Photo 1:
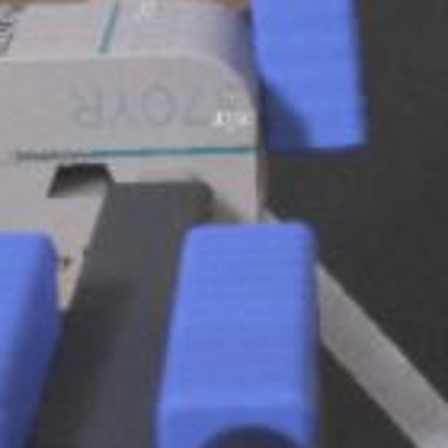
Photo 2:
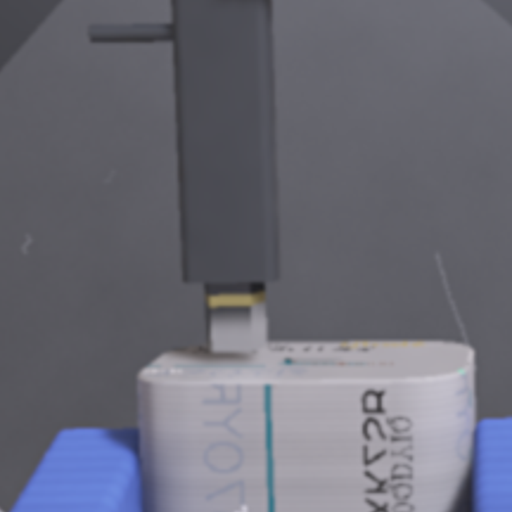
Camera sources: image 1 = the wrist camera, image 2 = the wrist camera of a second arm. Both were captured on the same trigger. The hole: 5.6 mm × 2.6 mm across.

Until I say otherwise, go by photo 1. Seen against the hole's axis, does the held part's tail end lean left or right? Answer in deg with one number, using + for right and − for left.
-1

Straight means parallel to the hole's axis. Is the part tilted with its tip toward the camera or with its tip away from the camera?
It's tilted 2° with its tip away from the camera.

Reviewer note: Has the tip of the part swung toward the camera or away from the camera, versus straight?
The tip has swung 2° away from the camera.

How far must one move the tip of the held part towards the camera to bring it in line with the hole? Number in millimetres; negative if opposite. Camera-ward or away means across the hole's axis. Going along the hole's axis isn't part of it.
-1.6

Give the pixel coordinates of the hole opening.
(82, 180)

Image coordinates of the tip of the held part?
(164, 183)

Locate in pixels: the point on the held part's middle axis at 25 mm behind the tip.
(138, 289)

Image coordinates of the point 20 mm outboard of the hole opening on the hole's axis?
(55, 273)

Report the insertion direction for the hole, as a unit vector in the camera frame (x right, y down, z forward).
[0.01, -0.25, 0.97]

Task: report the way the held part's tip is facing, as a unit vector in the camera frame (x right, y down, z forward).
[0.02, -0.21, 0.98]

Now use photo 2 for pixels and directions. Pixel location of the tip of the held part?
(234, 349)

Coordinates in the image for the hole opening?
(309, 360)

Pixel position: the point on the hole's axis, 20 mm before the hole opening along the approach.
(302, 114)

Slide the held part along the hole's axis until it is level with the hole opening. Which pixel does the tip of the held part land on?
(234, 361)

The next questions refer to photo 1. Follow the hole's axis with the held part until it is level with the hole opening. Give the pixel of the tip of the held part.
(165, 179)
